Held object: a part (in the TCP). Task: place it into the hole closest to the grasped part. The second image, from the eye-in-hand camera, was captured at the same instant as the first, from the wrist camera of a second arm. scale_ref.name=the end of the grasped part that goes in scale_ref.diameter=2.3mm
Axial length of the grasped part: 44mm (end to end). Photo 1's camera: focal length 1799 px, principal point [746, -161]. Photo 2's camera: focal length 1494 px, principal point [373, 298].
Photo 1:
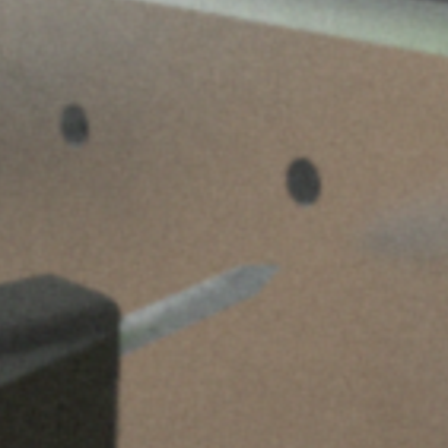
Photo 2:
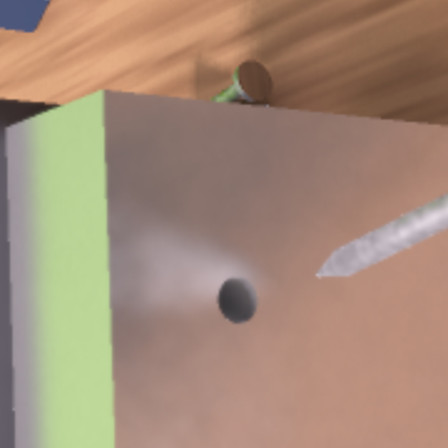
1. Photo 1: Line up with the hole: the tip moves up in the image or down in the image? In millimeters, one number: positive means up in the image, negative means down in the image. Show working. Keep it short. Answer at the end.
Tip at [278, 267], hole at [303, 182]
Gap along the axis ≈ 4.0 mm
Pushed straight in, it lands at [317, 254]
Its miss has a component of 74.0 px down in the image
Scale that way ≈ 13.29 px/mm
Offset = 74.0 / 13.29 = 5.6 mm
=> 5.6
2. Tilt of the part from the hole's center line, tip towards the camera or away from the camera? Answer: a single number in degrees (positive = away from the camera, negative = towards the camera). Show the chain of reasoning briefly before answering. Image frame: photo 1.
If it were straight, the part would be seen about 49° from end-on
It's seen about 39° from end-on
Its back end leans 49 - 39 = 10° towards the camera, so its tip points away from the camera
=> 10
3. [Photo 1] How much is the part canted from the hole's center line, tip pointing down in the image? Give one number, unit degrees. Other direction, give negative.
-5
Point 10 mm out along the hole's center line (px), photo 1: [198, 209]
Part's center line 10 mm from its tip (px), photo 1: [189, 306]
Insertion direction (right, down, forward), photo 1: [0.54, -0.03, 0.84]
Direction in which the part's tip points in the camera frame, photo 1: [0.36, -0.05, 0.93]
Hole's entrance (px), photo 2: [237, 300]
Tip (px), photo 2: [318, 274]
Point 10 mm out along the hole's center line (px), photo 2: [310, 289]
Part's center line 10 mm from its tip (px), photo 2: [393, 237]
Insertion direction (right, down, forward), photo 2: [-0.62, 0.08, 0.78]
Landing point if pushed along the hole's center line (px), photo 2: [289, 279]
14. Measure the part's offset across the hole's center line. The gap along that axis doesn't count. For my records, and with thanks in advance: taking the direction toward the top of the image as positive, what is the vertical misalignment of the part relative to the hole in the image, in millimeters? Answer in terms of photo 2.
+1.0 mm
